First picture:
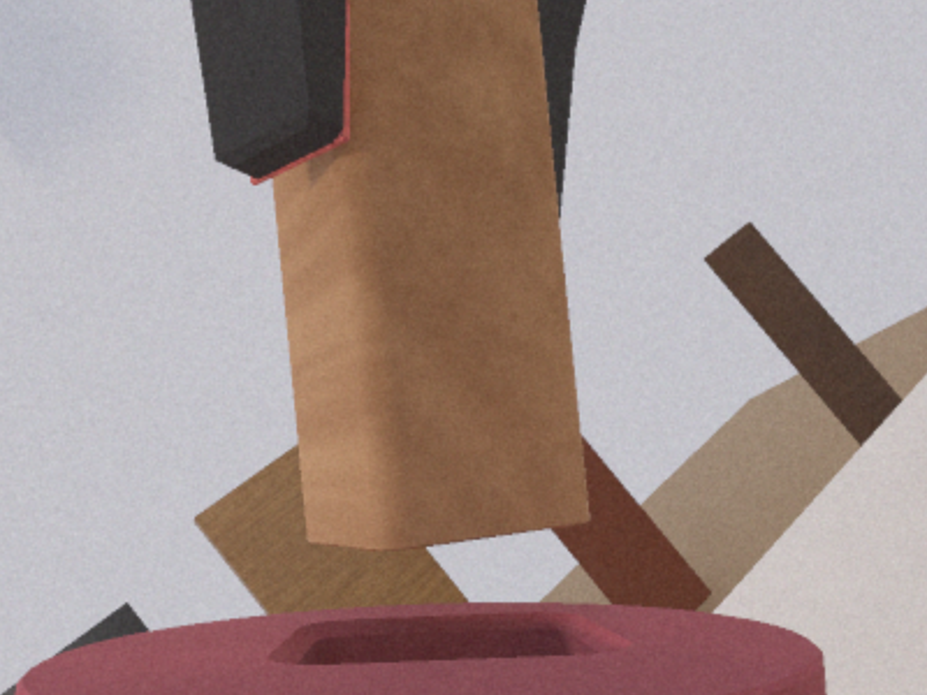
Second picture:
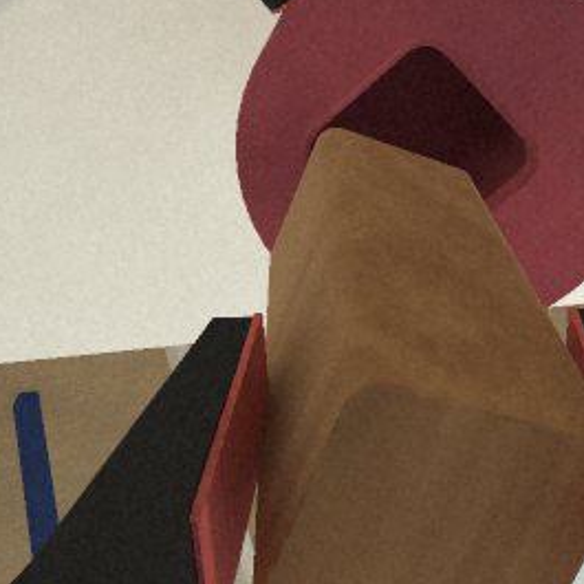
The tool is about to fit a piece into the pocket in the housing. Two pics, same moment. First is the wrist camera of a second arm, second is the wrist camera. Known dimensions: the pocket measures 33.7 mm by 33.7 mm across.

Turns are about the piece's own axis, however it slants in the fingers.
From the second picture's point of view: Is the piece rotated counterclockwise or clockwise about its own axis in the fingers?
clockwise
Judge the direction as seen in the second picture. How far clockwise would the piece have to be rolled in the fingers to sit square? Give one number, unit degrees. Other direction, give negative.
-24
